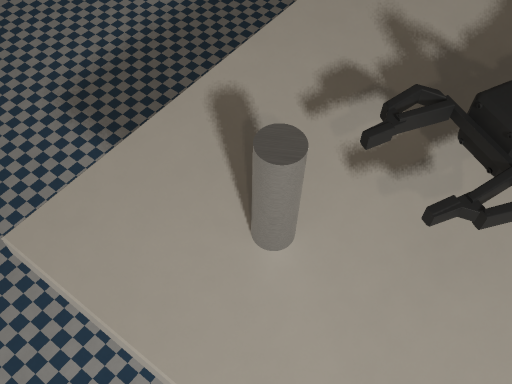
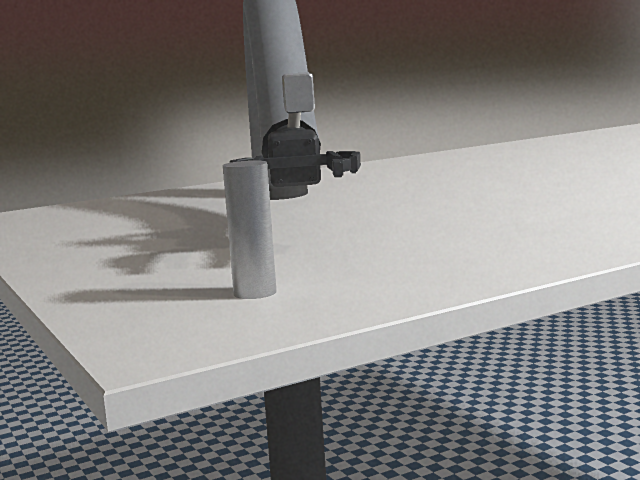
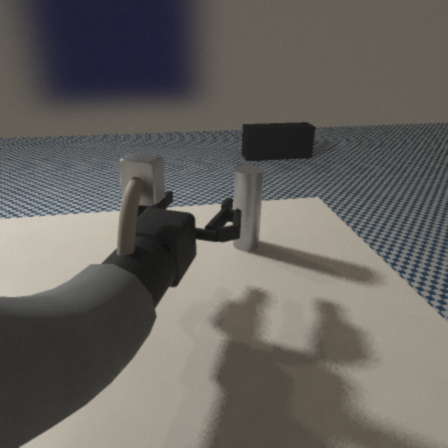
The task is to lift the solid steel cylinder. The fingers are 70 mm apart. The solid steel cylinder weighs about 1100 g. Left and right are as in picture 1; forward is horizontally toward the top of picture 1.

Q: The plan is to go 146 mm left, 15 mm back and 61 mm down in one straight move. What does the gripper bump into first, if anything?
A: The solid steel cylinder
